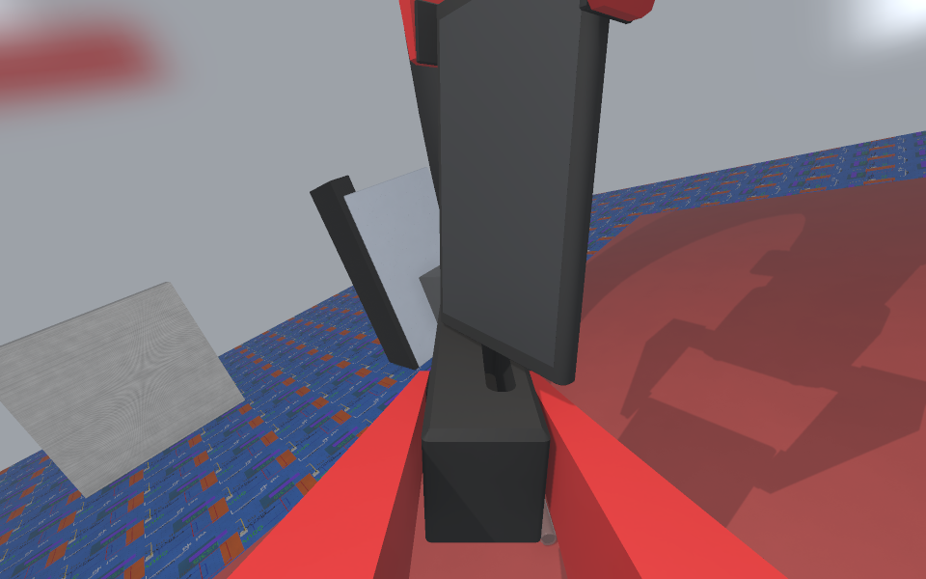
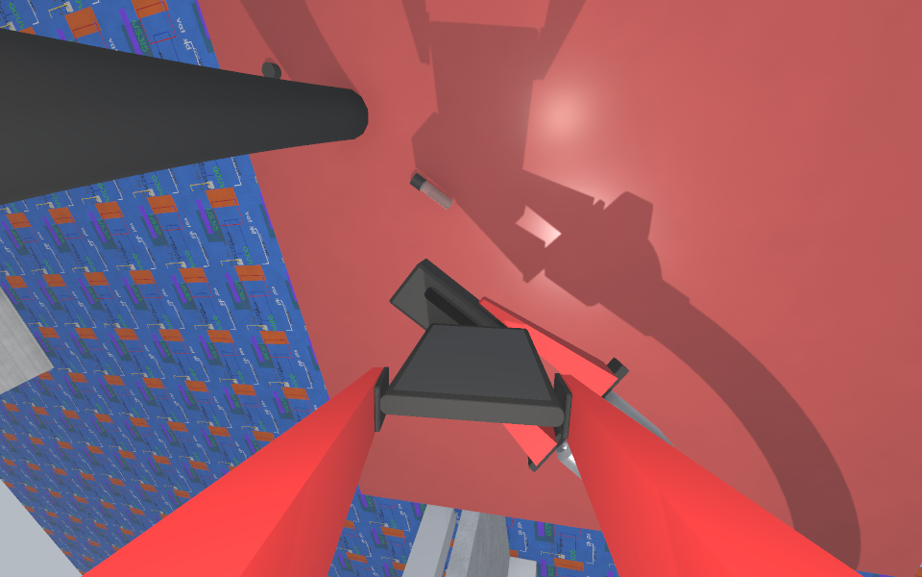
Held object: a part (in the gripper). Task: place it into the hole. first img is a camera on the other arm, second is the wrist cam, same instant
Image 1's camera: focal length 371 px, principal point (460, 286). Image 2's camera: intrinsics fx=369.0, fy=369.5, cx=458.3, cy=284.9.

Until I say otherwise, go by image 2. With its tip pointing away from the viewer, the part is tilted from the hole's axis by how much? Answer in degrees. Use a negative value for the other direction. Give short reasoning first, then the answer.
If it were straight, the part would be seen about 16° from end-on
It's seen about 14° from end-on
Its back end leans 16 - 14 = 2° toward the viewer, so its tip points away from the viewer
So: 2
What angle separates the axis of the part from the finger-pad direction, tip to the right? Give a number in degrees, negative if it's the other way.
4
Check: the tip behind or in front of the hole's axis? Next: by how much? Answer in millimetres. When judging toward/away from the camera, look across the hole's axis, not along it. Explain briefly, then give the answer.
Image 2: tip at (478, 331), hole at (466, 321)
Image 1: tip at (496, 345), hole at (493, 340)
Let g be the gap along the axis, d the offset away from image 2's camera, and s the offset to the right in image 2
s ≈ 8.0 mm
In image 2 it looks 6.1 mm out along the axis: 0.25 g + 0.97 d - 0.06 s = 6.1
In image 1 it looks -1.7 mm out along the axis: 0.89 g - 0.31 d - 0.33 s = -1.7
Solving: g = 3.1 mm, d = 6.0 mm
So: 6.0 mm behind
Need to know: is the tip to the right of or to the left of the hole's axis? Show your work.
Tip at (478, 331), hole at (466, 321)
Gap along the axis ≈ 3.1 mm
Pushed straight in, it lands at (478, 329)
Its miss has a component of 11.9 px to the right
Scale that way ≈ 1.48 px/mm
Offset = 11.9 / 1.48 = 8.0 mm
So: right
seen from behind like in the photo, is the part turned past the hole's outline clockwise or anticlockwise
anticlockwise
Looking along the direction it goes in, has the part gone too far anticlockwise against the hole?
Yes
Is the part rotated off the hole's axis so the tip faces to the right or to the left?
right
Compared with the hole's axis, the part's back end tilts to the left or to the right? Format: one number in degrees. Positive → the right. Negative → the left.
-2
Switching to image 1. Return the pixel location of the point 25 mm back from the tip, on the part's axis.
(498, 279)
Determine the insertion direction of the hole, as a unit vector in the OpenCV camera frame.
[0.00, 0.95, 0.32]
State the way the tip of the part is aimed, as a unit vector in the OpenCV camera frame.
[0.00, 0.96, 0.27]
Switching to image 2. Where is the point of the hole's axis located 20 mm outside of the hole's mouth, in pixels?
(465, 329)
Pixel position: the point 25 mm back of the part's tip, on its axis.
(477, 341)
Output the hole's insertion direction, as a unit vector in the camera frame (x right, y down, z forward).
[0.04, -0.16, 0.99]
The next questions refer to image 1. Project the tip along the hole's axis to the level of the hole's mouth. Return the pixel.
(496, 353)
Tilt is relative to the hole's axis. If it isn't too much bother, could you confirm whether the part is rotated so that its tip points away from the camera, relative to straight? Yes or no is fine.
No
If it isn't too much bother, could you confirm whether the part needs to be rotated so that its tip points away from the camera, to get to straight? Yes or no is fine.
Yes
